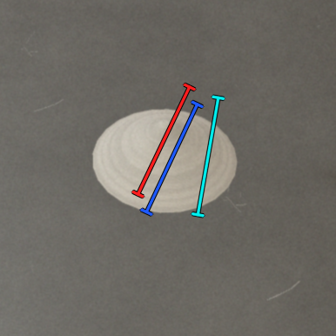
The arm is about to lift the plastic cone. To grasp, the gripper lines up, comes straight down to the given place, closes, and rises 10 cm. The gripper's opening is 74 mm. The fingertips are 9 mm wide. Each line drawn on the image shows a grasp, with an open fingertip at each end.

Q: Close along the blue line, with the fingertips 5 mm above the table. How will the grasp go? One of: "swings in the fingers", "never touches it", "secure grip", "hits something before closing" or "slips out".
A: slips out
